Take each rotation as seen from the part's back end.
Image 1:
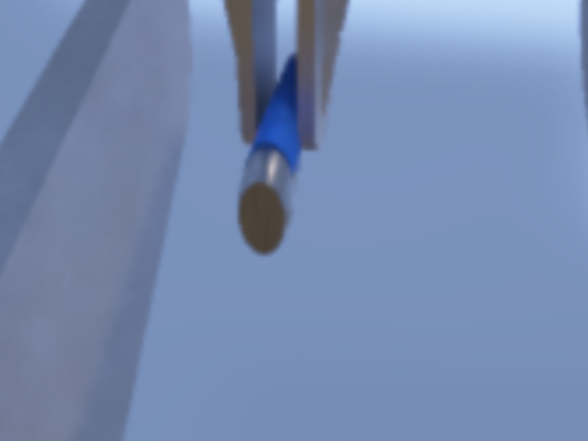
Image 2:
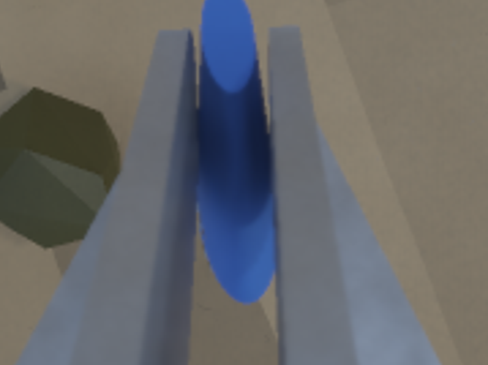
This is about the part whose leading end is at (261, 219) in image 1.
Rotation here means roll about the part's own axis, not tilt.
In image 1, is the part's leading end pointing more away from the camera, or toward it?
toward
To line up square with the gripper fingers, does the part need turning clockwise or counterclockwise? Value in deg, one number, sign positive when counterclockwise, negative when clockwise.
-5
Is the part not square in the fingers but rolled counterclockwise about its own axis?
yes
